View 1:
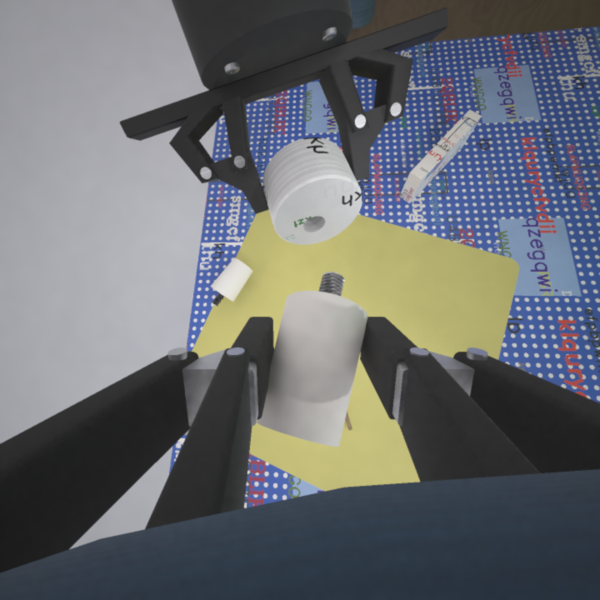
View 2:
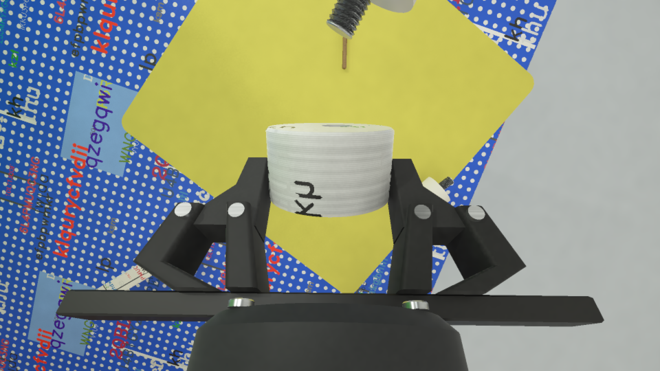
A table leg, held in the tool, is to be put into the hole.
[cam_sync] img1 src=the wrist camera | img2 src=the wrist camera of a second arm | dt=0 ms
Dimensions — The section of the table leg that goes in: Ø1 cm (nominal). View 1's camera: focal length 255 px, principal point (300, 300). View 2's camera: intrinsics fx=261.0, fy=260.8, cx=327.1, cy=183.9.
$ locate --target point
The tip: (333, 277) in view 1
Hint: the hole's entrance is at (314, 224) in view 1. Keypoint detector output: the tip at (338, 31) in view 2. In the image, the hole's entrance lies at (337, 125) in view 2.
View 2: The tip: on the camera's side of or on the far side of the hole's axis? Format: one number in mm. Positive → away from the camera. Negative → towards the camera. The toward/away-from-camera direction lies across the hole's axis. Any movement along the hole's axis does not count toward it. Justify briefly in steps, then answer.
View 2: tip at (338, 31), hole at (337, 125)
View 1: tip at (333, 277), hole at (314, 224)
Let g be the gap along the axis, d the offset away from view 2's camera, and s the offset to the right in view 2
s ≈ -0.1 mm
In view 2 it looks 29.6 mm out along the axis: 1.0 g + 0.07 d = 29.6
In view 1 it looks 23.6 mm out along the axis: 0.79 g + 0.6 d - 0.09 s = 23.6
Solving: g = 29.6 mm, d = 0.4 mm
=> 0.4
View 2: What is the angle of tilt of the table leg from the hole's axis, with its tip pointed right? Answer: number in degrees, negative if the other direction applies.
-29
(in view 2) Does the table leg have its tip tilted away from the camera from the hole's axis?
yes
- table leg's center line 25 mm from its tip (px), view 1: (320, 331)
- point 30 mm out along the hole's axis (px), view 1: (333, 278)
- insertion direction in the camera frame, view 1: [-0.26, -0.88, 0.39]
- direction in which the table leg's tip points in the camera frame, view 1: [0.25, -0.89, 0.39]
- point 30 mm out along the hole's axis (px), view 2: (339, 30)
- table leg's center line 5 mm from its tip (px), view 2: (346, 15)
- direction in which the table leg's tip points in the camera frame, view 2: [-0.49, 0.81, 0.33]
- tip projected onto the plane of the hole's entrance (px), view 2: (337, 125)
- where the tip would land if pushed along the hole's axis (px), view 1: (314, 224)
